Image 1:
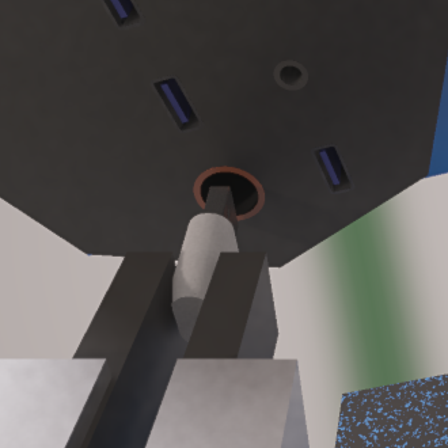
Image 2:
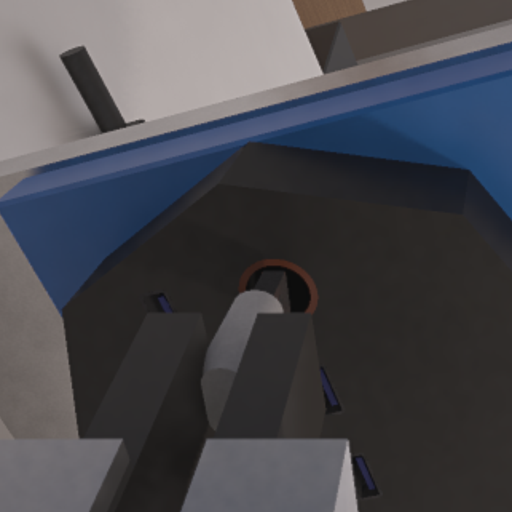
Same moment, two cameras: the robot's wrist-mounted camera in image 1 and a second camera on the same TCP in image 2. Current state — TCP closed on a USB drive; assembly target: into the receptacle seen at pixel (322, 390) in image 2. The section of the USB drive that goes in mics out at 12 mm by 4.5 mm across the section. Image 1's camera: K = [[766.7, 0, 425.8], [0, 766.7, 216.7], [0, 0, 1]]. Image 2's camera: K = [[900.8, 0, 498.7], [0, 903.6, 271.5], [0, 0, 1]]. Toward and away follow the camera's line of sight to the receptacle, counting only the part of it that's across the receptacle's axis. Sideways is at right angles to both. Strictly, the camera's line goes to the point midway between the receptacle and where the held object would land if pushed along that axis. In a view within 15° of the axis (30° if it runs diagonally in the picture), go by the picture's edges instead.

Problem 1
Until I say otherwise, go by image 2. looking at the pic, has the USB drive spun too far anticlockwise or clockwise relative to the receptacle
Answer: clockwise
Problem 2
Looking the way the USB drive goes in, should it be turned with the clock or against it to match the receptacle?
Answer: Against it
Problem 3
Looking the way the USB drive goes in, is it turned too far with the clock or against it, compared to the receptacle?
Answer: With it
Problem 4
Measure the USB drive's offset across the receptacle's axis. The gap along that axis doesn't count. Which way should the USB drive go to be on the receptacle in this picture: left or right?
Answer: right
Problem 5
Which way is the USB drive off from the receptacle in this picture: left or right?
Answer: left
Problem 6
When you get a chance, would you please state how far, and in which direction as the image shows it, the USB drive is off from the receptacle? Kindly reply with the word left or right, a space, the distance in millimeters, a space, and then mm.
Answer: left 15 mm
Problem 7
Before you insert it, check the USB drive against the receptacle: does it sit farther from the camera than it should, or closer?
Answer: Closer
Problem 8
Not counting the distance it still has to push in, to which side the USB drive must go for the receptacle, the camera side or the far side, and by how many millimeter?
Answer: To the far side, 21 mm.
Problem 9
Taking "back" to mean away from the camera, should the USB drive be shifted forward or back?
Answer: back
